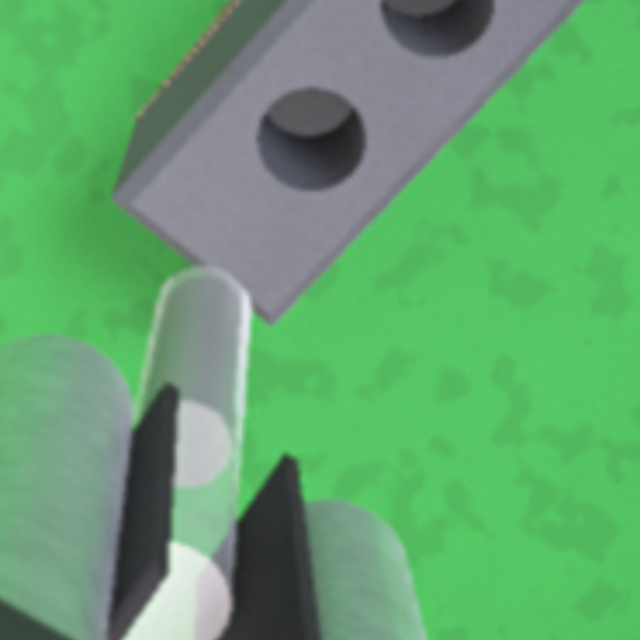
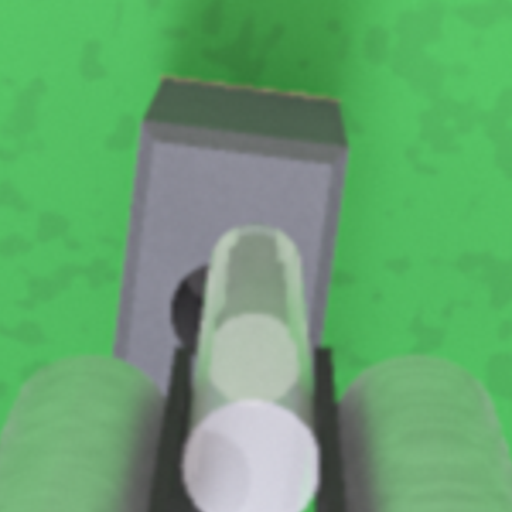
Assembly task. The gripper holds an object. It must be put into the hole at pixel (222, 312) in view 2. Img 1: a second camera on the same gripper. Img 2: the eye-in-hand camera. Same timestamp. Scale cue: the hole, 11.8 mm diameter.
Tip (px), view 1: x=204, y=304
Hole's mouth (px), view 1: x=311, y=140
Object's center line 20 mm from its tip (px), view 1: x=187, y=422
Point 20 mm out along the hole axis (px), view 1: x=317, y=213
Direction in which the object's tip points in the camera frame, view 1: [0.06, -0.27, 0.96]
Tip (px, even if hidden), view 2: x=255, y=265
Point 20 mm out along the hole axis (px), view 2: x=213, y=386
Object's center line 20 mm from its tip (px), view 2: x=253, y=344
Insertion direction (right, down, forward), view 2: [0.00, -0.11, 0.99]
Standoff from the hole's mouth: 22 mm
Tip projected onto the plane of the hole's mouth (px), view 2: x=258, y=202
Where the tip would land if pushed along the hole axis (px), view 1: x=215, y=212
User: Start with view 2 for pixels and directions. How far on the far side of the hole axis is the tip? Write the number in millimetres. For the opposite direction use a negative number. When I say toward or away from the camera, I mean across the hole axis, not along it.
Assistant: -13
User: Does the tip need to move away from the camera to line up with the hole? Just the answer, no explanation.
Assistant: Yes
